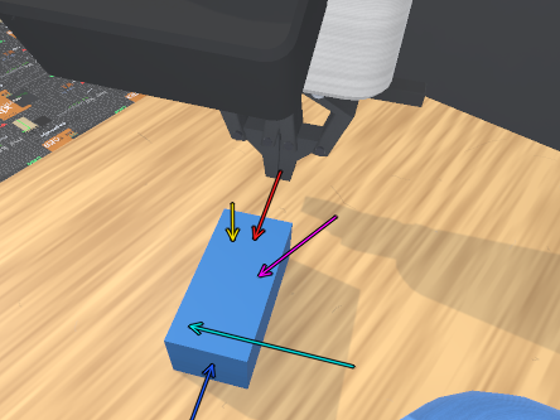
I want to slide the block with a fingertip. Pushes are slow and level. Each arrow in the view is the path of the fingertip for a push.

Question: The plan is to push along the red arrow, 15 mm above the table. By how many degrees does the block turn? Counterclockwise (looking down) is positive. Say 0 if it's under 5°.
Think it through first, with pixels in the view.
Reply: The push goes from (280, 171) to (254, 238).
In the view, it goes mostly down.
The center of mass is at (235, 293).
The push's line passes through the center of mass.
Pushing down, through the center of mass, slides it with almost no turn.
Answer: 0
